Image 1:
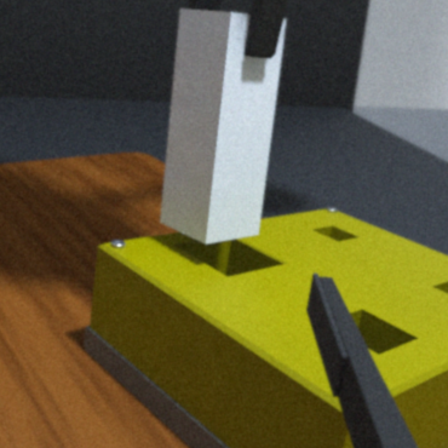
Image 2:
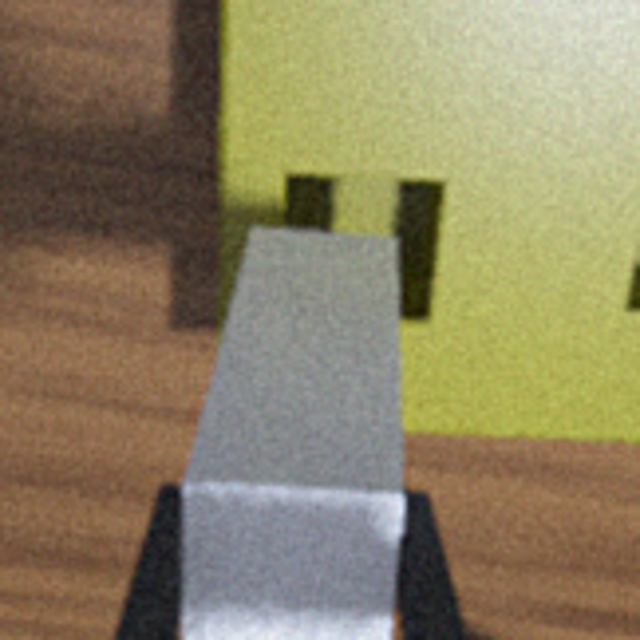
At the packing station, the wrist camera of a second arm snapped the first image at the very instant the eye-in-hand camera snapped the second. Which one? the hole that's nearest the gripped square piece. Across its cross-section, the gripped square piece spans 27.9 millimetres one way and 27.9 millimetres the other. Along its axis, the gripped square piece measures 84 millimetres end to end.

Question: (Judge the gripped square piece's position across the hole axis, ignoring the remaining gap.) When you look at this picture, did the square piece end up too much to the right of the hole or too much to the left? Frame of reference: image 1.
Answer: left
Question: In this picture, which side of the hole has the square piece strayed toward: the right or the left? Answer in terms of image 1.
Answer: It has strayed toward the left.
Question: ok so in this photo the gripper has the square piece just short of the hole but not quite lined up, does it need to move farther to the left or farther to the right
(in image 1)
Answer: farther to the right
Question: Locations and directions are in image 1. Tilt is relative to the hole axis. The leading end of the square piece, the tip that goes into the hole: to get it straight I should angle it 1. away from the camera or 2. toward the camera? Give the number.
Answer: 1
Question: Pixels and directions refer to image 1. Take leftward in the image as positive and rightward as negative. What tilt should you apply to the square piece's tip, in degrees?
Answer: 2°
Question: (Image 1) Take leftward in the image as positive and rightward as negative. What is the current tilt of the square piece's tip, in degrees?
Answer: -2°
